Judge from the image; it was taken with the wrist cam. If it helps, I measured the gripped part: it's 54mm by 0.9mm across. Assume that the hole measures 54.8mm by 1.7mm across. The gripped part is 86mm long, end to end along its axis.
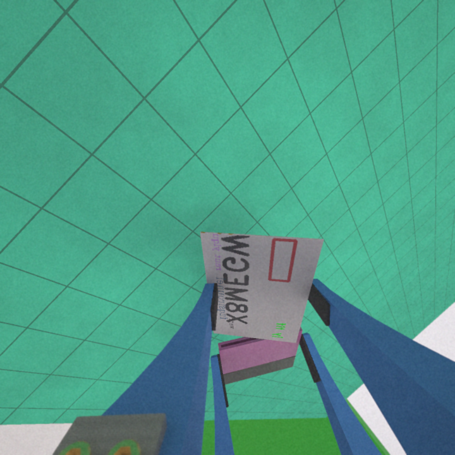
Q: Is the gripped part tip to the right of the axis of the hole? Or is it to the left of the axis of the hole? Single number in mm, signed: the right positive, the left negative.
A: -4.6
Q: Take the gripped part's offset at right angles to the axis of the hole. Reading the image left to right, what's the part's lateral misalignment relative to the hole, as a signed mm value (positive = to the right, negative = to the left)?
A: -4.6 mm
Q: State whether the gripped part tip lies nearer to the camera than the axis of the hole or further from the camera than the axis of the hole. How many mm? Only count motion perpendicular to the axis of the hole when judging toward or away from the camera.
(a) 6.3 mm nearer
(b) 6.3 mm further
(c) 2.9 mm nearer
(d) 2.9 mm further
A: c
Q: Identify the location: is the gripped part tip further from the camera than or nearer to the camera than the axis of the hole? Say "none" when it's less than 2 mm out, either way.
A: Nearer
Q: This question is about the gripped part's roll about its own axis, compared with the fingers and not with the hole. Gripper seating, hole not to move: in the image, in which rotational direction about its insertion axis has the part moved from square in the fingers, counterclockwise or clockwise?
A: Clockwise
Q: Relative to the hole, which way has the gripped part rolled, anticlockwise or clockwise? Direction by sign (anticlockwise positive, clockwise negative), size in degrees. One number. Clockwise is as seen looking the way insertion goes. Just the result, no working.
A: -20
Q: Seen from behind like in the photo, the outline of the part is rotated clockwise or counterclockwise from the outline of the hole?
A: clockwise
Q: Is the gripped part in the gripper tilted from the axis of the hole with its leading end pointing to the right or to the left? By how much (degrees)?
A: 0°
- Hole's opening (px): [260, 336]
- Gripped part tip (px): [253, 337]
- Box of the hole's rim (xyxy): [221, 326, 298, 347]
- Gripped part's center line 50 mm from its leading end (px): [256, 288]
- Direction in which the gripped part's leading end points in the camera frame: [0.04, 0.80, 0.59]
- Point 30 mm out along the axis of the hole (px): [262, 310]
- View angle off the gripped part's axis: 28°
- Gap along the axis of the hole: 3.2 mm
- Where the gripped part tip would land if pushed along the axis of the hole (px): [253, 339]
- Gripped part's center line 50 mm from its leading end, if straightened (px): [256, 288]
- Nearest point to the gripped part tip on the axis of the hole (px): [261, 334]
